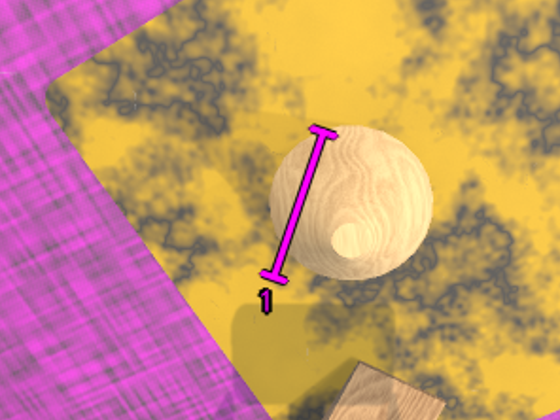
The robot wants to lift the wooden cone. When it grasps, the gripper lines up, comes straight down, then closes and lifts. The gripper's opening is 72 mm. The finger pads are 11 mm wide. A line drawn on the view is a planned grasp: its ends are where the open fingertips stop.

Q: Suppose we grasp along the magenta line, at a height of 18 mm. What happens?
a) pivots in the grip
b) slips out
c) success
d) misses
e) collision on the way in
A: b
